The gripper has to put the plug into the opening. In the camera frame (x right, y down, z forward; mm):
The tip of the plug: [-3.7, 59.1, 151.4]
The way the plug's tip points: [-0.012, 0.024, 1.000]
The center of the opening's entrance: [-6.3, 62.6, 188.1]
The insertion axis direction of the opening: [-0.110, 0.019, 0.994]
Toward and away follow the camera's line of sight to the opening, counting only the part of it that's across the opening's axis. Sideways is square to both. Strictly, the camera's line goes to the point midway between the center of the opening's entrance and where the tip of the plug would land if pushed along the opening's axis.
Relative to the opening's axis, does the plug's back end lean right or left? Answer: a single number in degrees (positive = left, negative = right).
5

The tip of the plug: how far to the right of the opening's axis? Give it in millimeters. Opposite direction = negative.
-0.8

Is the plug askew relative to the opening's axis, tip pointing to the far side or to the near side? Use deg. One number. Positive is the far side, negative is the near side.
2

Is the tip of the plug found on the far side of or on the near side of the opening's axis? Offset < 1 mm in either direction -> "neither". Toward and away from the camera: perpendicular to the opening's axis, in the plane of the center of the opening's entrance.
near side
